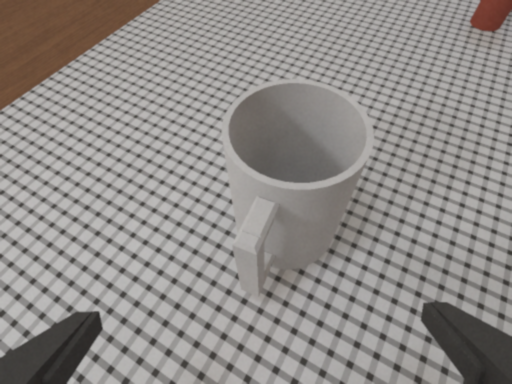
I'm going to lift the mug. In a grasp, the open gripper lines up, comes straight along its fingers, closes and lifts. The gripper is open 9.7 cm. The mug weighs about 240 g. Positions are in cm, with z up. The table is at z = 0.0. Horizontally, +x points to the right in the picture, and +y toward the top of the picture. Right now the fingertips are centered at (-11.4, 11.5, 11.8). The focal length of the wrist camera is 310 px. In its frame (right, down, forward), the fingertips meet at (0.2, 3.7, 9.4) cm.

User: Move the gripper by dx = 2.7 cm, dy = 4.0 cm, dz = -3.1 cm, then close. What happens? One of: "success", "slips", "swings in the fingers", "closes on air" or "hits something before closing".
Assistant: success
